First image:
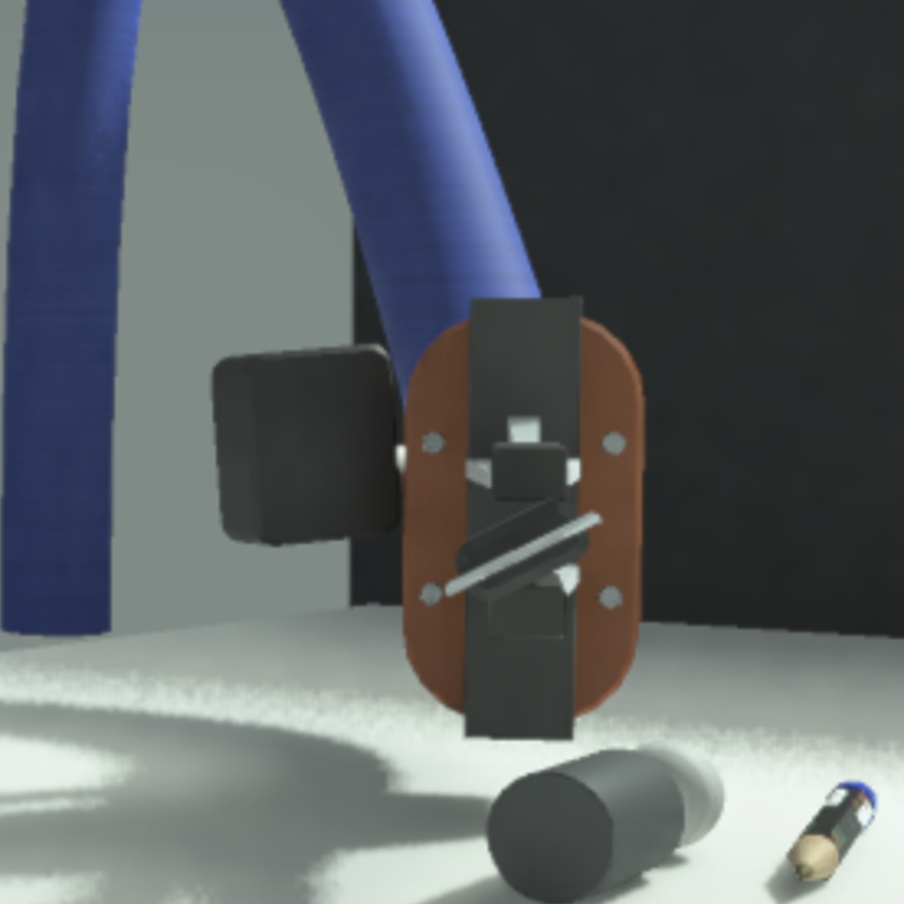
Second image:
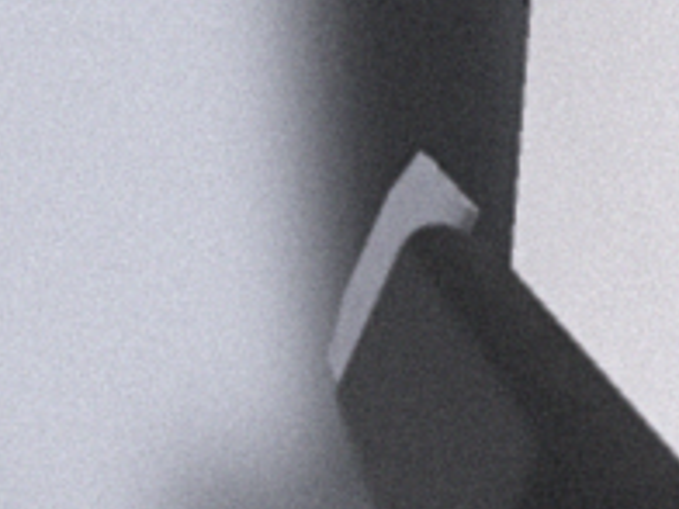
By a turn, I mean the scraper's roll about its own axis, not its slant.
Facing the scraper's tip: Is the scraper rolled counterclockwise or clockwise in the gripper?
Counterclockwise

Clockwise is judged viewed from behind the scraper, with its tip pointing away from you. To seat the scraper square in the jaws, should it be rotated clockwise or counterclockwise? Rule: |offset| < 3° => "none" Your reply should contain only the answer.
Counterclockwise

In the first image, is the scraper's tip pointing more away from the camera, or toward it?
Toward

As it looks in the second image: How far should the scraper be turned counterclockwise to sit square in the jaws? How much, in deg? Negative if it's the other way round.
27.9
